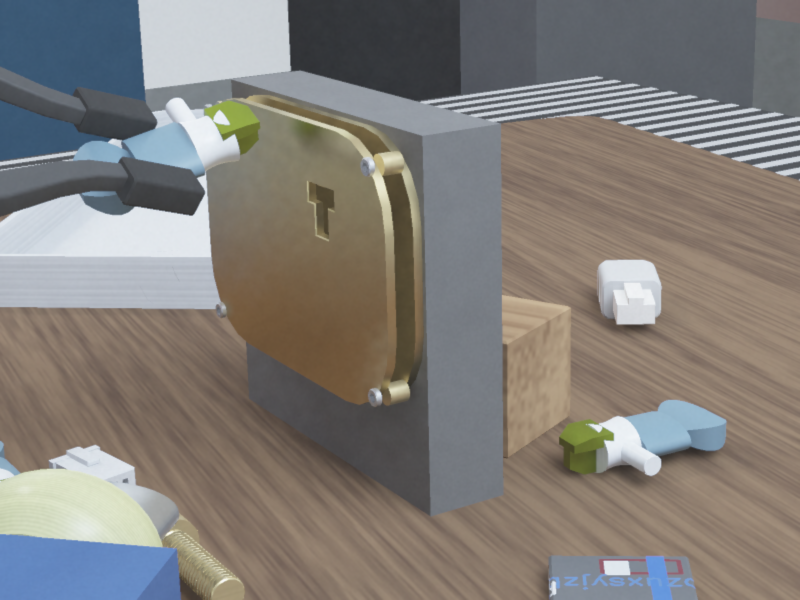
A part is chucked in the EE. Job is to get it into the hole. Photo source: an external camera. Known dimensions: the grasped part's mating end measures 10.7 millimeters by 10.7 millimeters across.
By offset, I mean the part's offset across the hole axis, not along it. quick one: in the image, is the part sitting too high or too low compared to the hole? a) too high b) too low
a
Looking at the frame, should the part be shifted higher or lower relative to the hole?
Lower
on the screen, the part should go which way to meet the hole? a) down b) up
a
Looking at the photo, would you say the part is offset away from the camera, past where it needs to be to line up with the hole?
Yes
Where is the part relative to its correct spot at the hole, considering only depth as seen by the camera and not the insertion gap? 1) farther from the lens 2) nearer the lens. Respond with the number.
1
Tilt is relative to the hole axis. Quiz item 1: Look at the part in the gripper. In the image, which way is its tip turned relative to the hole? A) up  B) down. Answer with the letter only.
A
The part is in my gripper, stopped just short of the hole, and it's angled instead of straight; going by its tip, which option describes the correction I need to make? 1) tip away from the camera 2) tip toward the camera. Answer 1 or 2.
1
